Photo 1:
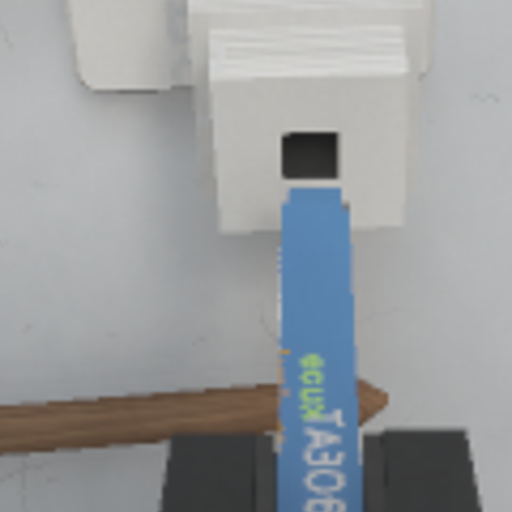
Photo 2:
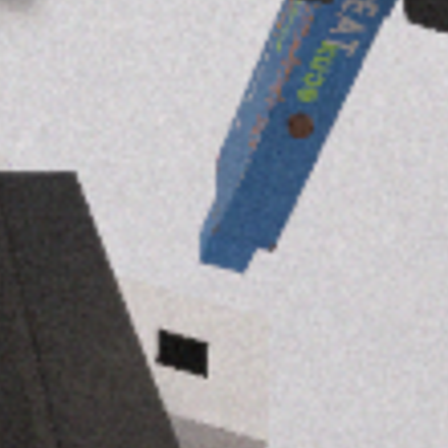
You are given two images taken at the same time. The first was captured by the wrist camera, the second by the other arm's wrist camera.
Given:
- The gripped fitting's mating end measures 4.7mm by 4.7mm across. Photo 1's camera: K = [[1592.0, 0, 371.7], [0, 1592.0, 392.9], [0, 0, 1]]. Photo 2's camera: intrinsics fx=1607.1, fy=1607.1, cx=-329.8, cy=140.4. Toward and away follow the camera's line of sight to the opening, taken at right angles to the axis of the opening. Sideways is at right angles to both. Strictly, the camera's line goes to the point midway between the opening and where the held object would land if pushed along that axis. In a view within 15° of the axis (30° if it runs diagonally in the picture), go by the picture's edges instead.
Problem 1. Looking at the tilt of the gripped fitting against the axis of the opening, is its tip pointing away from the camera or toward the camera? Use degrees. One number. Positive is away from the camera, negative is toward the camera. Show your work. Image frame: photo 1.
If it were straight, the gripped fitting would be seen about 39° from end-on
It's seen about 39° from end-on
Its back end leans 39 - 39 = 0°
Final answer: 0
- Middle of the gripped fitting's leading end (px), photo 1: (315, 208)
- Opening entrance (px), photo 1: (310, 156)
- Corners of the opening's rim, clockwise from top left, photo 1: (282, 134), (338, 132), (338, 177), (283, 179)
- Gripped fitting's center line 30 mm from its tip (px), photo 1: (319, 458)
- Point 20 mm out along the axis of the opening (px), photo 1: (319, 296)
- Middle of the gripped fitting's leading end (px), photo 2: (221, 254)
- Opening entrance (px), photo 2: (182, 352)
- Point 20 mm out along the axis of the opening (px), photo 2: (250, 217)
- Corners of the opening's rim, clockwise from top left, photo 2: (158, 328), (208, 342), (207, 378), (156, 363)
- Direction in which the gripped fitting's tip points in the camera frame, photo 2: [-0.10, 0.76, 0.64]
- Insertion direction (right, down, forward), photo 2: [-0.13, 0.75, 0.65]
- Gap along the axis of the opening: 11.8 mm
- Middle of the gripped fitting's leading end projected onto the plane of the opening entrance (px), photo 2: (183, 331)
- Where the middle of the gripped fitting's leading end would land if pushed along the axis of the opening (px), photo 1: (309, 128)
